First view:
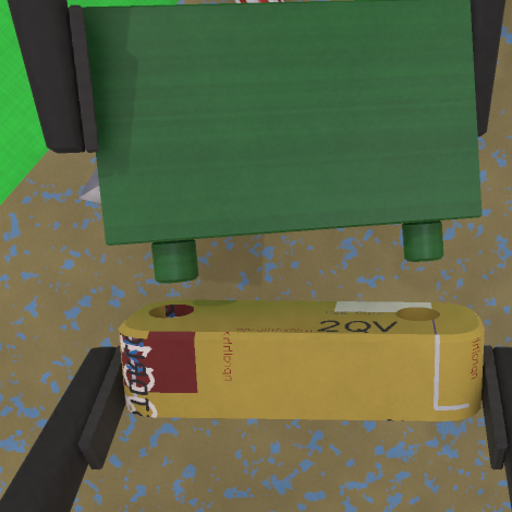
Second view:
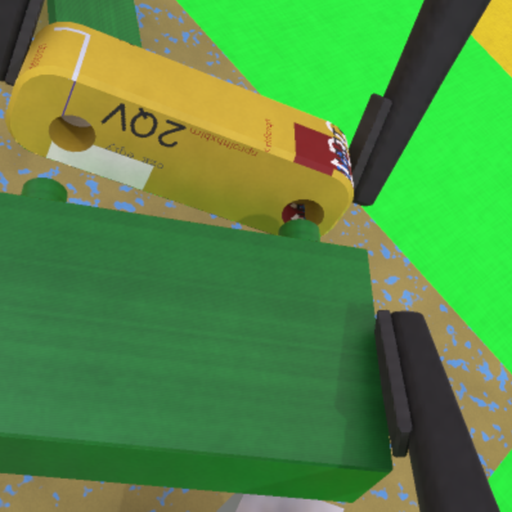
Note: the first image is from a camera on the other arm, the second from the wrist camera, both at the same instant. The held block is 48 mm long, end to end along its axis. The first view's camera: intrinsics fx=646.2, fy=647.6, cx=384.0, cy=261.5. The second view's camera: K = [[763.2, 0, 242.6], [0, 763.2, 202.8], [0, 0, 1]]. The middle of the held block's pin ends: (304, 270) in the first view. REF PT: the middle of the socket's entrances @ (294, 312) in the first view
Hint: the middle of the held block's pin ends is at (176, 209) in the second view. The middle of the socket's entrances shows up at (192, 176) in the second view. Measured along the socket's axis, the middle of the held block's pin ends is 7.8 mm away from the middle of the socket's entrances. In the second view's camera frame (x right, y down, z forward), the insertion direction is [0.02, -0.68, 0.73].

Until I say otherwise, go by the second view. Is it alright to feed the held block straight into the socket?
No. Tilt the held block's tail end 9° closer to the camera, pivoting on its leading end. Twist it 10° clockwise, as seen from its tail end. Shift the held block 2.3 mm right and 1.9 mm closer to the camera. Then push it straight in.
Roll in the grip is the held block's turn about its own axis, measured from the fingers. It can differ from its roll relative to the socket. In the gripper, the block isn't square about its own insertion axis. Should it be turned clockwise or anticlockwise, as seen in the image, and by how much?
anticlockwise, 16°
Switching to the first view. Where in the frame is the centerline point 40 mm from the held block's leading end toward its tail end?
(286, 57)
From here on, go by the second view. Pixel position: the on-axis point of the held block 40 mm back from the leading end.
(161, 418)
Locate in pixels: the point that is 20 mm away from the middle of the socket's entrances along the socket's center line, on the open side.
(185, 252)
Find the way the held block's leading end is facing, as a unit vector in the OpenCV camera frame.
[0.00, -0.79, 0.61]
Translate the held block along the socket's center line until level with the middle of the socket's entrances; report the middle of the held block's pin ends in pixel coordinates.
(179, 182)
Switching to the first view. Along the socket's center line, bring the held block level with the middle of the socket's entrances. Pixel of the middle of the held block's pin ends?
(305, 308)
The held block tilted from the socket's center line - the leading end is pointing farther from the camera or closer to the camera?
Closer
